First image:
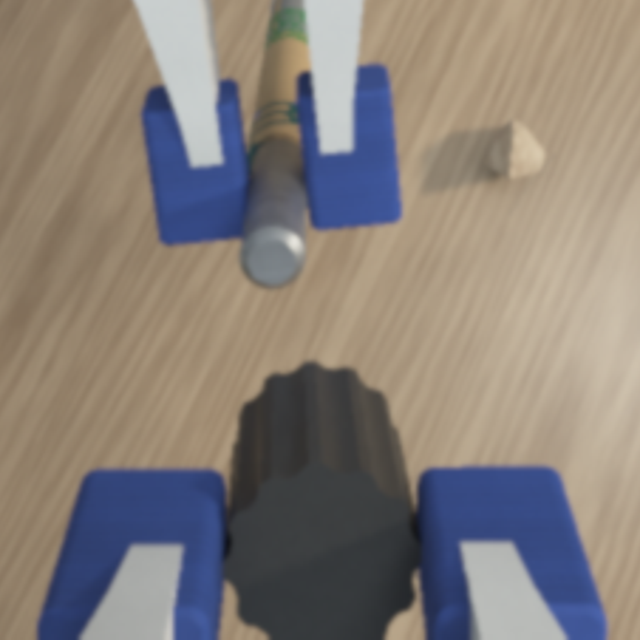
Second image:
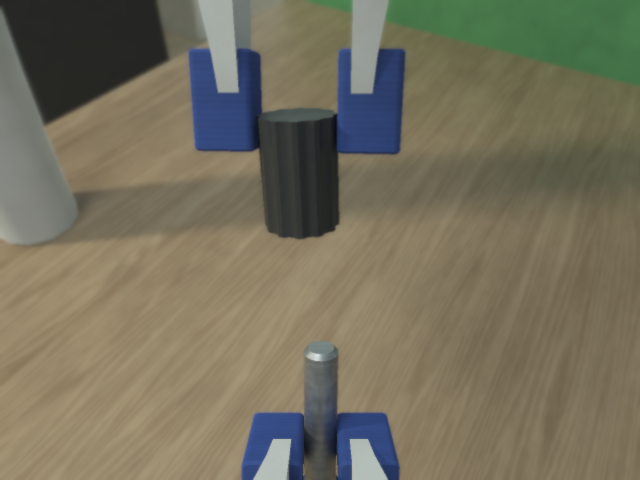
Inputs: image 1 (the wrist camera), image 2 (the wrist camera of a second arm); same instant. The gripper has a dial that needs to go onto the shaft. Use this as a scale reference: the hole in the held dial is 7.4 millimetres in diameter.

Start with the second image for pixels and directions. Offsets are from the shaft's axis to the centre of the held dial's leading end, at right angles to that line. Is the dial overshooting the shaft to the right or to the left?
left
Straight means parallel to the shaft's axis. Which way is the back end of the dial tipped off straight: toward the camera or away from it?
The back end is tipped toward the camera.
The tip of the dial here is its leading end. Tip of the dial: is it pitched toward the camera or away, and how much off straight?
Away, 6.3°
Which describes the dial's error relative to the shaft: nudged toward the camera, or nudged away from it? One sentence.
It's nudged away from the camera.
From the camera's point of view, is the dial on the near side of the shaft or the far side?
The far side.
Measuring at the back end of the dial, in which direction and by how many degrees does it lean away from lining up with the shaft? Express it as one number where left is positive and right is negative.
+2.1°
